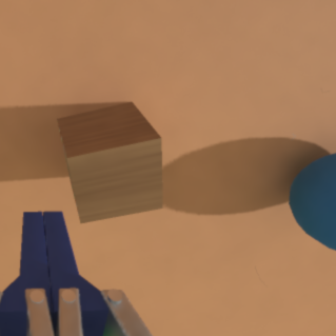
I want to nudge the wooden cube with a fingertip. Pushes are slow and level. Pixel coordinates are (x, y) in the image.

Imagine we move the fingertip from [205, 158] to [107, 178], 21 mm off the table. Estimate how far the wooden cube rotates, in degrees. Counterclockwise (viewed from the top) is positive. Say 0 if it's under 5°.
-29
